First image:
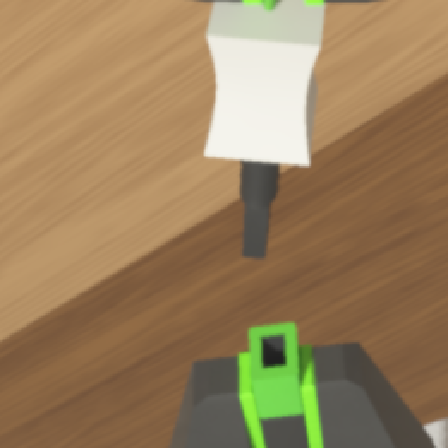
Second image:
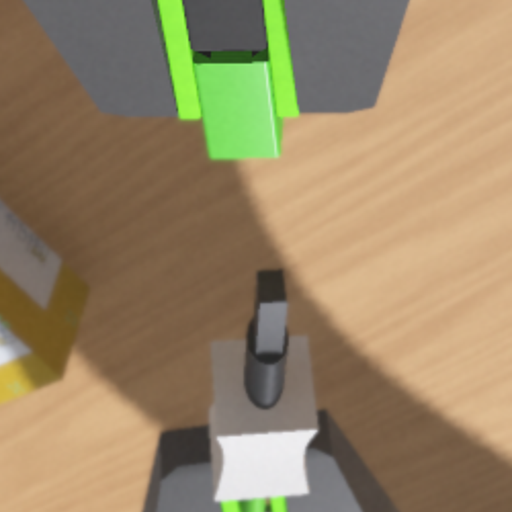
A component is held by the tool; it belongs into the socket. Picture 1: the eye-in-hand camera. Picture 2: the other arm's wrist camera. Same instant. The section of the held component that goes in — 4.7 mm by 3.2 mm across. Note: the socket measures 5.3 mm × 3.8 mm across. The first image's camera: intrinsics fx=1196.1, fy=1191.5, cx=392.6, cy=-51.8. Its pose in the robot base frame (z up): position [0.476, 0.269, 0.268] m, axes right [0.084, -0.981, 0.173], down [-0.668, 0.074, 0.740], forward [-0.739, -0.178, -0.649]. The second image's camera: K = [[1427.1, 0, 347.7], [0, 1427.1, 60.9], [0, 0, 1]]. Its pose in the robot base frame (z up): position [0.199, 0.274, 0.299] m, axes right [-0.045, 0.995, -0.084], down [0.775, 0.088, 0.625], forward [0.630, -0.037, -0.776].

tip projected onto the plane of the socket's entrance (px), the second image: (248, 117)
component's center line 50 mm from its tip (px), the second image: (256, 468)

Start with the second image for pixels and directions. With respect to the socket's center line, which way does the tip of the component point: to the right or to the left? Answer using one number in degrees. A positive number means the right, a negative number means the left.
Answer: 7

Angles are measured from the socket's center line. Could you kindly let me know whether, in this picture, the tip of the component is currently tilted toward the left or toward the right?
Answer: The tip is tilted toward the right.
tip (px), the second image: (271, 285)

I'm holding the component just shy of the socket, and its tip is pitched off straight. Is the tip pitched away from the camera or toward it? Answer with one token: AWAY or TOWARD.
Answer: TOWARD

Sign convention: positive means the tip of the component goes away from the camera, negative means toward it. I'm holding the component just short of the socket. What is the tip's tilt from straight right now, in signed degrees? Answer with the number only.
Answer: -8
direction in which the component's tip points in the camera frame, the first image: [-0.11, 0.79, 0.60]
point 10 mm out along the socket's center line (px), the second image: (256, 191)

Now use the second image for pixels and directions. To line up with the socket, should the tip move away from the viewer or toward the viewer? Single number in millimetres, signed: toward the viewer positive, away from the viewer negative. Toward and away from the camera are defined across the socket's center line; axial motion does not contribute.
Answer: 1.3

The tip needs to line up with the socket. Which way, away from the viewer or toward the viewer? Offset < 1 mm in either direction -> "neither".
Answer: toward
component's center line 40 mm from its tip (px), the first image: (268, 29)
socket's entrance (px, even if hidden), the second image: (247, 126)
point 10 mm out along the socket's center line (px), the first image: (267, 318)
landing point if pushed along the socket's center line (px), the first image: (273, 343)
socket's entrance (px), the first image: (273, 351)

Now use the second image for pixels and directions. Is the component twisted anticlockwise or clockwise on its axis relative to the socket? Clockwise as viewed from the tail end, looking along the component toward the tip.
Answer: clockwise
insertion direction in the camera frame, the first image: [0.02, 0.72, 0.70]
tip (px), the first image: (255, 245)
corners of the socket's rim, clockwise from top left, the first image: (260, 336), (284, 333), (286, 365), (261, 368)
